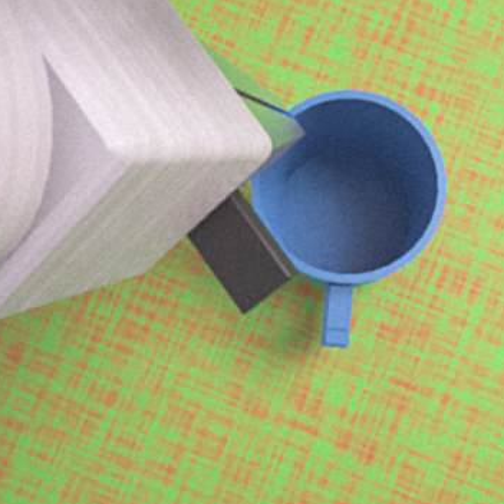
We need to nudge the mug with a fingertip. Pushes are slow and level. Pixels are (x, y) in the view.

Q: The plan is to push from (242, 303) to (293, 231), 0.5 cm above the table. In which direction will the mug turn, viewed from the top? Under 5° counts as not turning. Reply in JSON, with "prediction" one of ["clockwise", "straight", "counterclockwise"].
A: {"prediction": "clockwise"}
